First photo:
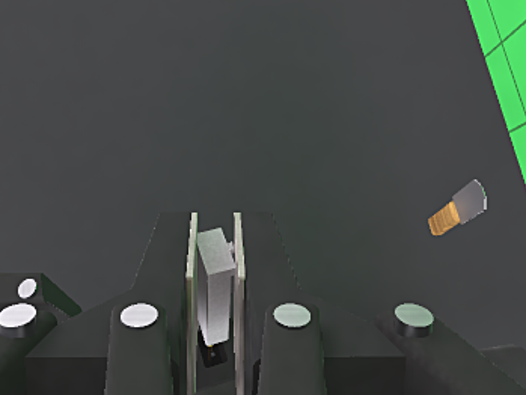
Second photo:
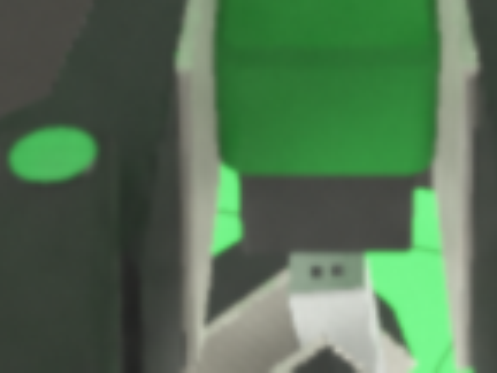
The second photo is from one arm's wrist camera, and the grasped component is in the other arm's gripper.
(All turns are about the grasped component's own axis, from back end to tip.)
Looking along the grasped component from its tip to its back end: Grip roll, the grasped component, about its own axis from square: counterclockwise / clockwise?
clockwise
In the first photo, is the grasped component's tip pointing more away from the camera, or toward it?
away
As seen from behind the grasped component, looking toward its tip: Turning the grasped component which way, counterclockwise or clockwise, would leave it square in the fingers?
clockwise
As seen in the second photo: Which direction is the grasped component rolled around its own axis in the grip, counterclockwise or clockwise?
clockwise
